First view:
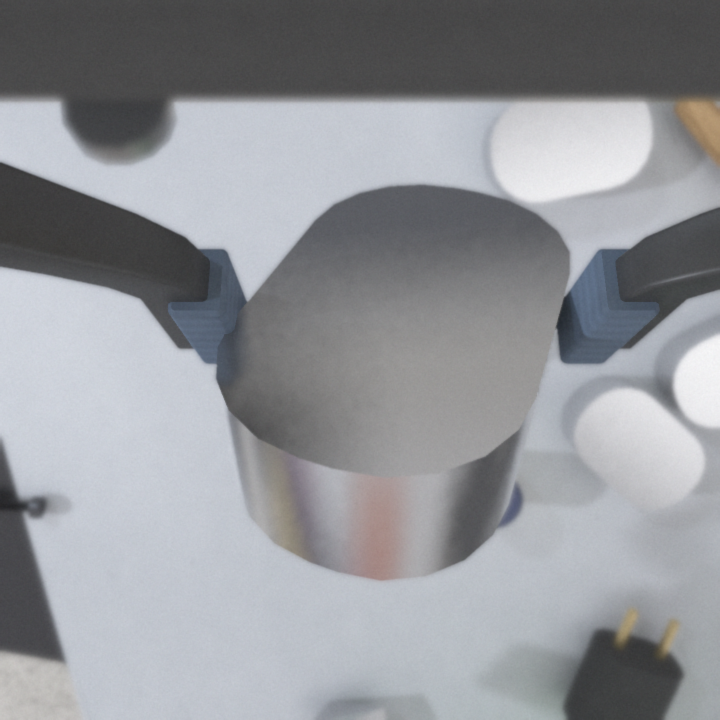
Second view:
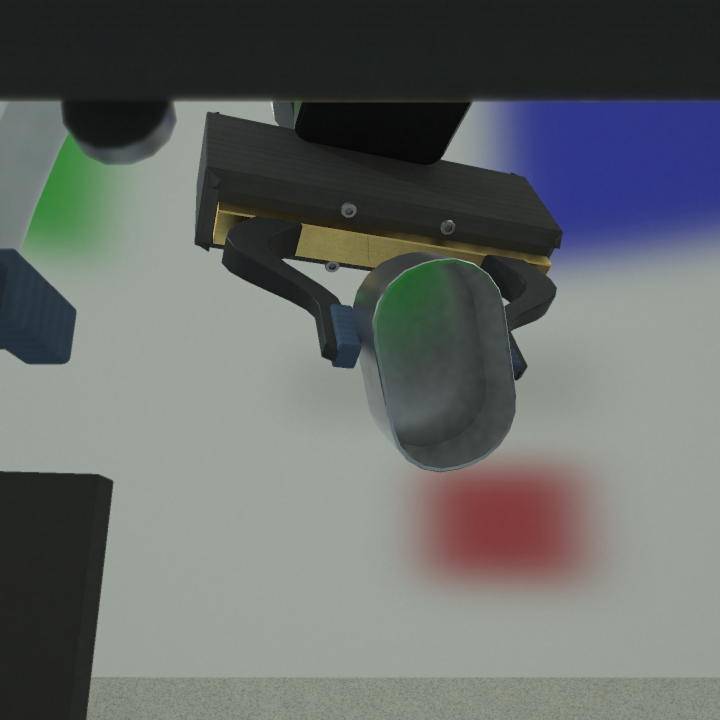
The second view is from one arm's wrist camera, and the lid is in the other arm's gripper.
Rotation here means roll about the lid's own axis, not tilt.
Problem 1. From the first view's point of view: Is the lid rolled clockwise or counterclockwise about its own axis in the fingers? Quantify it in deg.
21° clockwise

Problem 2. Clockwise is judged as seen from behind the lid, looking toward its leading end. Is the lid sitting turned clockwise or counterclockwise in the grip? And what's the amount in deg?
21° clockwise

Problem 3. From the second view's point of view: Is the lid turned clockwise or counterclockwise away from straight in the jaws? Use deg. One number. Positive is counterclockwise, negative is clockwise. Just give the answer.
21
